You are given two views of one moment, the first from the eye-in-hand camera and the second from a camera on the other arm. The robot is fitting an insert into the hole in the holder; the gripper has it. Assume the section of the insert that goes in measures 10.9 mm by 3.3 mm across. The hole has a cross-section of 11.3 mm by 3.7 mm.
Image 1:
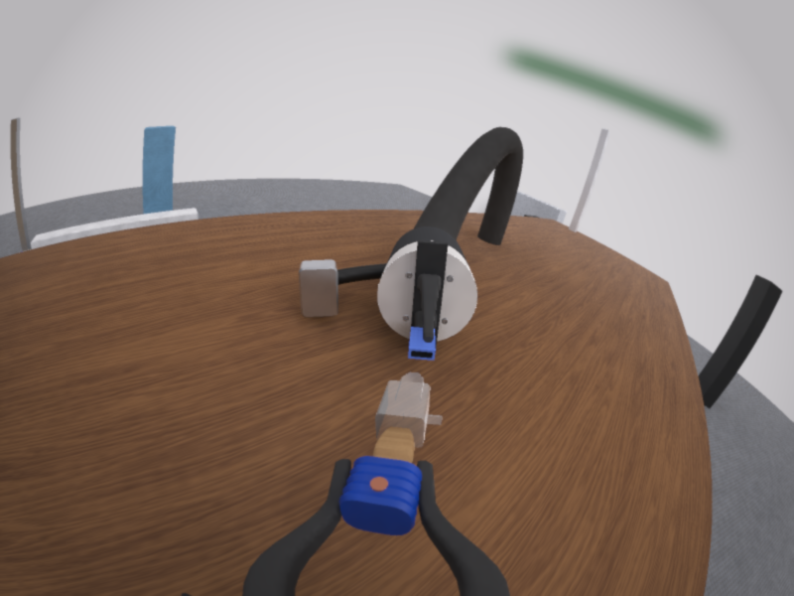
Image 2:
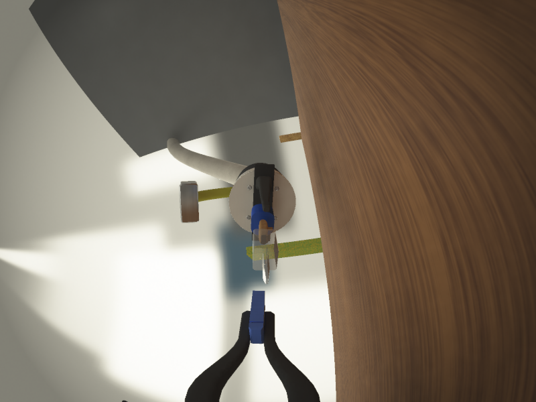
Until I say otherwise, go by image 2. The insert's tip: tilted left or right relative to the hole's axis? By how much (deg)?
Right, 5 degrees
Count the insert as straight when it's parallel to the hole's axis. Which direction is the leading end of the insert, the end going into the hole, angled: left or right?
right
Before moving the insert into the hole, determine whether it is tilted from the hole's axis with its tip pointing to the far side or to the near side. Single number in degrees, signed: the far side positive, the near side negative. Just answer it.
5
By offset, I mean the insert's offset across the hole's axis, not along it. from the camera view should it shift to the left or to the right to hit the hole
to the left
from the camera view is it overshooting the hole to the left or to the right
to the right
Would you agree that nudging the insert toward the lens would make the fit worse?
Yes
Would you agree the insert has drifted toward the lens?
Yes
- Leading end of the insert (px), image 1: [414, 373]
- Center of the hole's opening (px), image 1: [421, 354]
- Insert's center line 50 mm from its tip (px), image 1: [396, 445]
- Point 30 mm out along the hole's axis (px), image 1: [420, 391]
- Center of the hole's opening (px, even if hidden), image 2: [259, 299]
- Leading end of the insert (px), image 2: [266, 281]
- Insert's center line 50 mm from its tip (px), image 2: [263, 234]
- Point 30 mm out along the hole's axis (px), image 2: [261, 267]
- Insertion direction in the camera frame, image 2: [-0.02, 0.32, -0.95]
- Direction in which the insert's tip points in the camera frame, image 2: [0.06, 0.40, -0.91]
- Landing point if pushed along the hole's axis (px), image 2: [266, 296]
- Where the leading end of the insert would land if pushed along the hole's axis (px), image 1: [415, 360]
